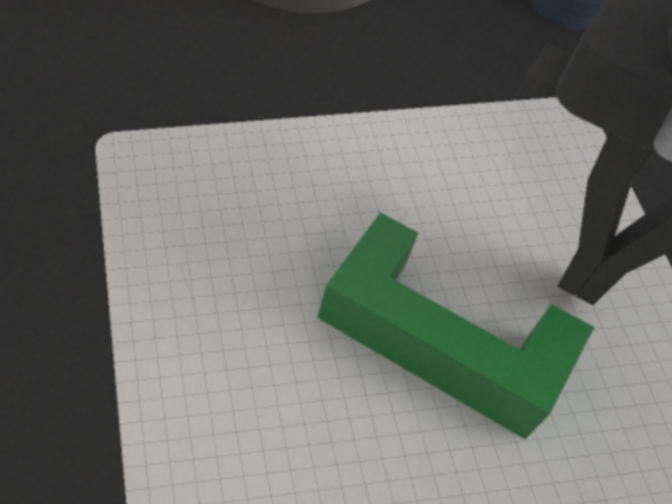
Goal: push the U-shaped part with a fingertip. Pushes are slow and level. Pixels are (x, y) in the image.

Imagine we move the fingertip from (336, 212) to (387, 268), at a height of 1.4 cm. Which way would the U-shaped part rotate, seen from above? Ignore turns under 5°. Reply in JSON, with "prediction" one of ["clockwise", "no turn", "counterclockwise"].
{"prediction": "no turn"}
